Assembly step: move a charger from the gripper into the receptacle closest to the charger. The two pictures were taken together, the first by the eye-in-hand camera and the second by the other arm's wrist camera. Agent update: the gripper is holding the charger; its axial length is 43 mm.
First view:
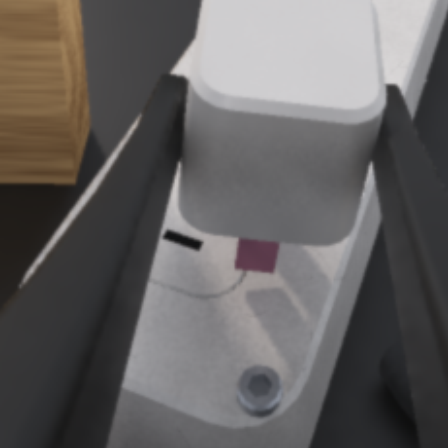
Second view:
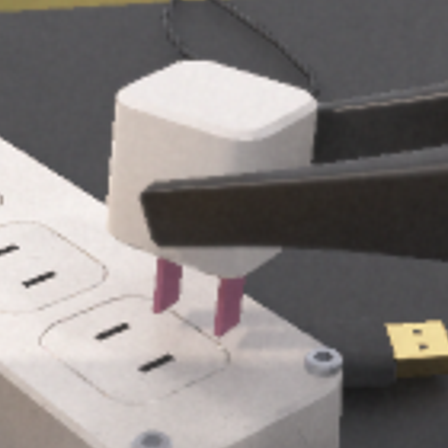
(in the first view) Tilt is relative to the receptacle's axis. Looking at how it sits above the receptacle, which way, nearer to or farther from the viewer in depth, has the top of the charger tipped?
Toward the viewer
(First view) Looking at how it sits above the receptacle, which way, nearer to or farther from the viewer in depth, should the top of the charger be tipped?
Away from the viewer
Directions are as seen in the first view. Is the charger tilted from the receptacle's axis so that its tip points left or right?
left
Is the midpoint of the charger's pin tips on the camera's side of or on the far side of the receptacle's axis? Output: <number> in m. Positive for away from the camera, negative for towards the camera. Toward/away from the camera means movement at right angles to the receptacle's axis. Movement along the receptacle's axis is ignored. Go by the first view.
-0.0067
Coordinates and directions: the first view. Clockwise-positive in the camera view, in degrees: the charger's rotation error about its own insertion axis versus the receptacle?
-19°
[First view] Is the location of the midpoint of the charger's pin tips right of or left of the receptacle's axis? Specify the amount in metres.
right, 0.0097 m
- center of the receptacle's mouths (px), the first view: (199, 210)
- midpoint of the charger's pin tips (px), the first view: (256, 234)
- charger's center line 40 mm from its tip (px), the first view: (288, 48)
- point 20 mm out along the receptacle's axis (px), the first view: (197, 122)
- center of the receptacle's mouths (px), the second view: (134, 347)
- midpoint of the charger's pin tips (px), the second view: (195, 319)
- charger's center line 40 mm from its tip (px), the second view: (217, 107)
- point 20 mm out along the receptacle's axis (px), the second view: (134, 245)
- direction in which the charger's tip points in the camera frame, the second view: [-0.12, 0.96, 0.25]
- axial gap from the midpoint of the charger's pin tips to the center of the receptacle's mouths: 0.0021 m
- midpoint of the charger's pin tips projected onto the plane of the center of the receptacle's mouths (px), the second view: (195, 329)
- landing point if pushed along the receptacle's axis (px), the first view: (256, 242)
